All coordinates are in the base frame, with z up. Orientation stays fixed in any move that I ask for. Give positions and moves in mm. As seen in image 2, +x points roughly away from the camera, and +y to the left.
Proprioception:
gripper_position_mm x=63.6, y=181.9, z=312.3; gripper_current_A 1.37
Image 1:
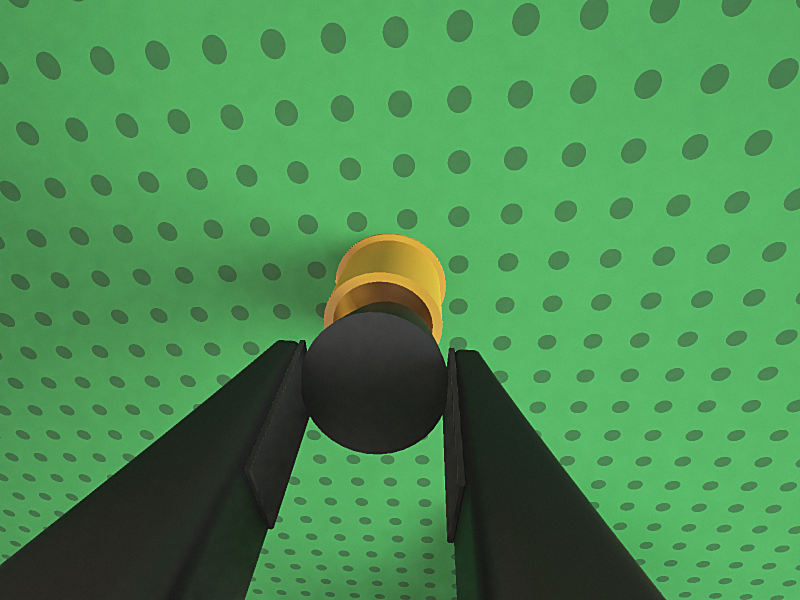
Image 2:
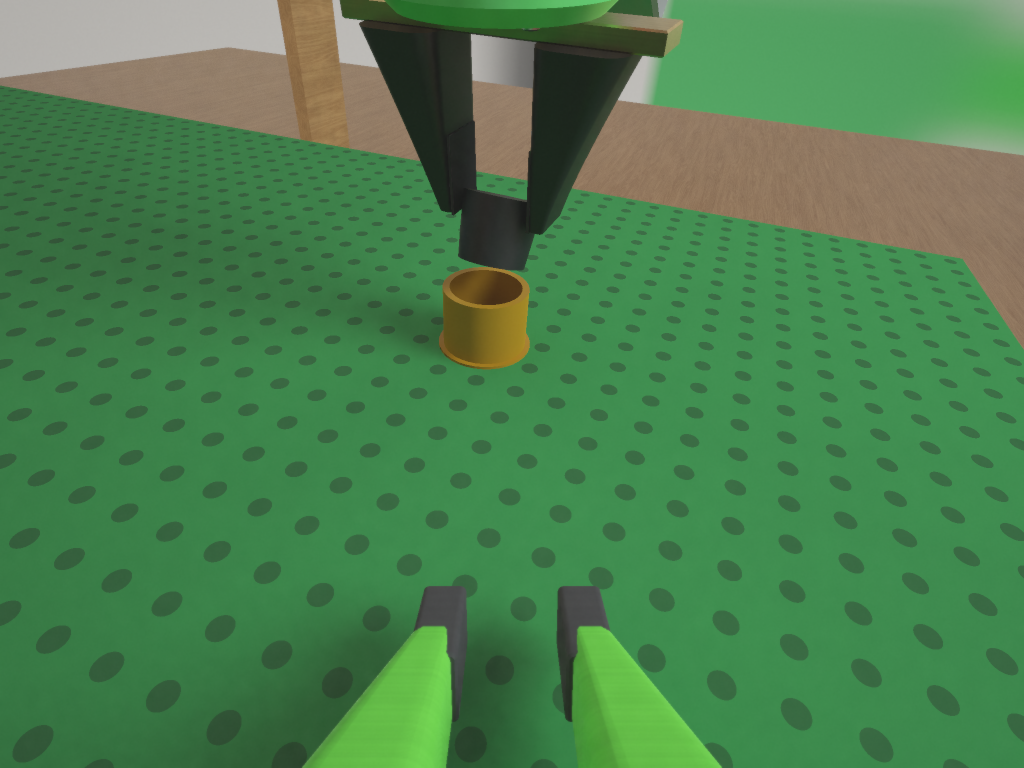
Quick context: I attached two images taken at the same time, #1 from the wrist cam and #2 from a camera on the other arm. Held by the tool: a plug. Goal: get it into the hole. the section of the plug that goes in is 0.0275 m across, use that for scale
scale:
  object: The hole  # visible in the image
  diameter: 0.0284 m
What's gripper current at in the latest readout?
1.37 A
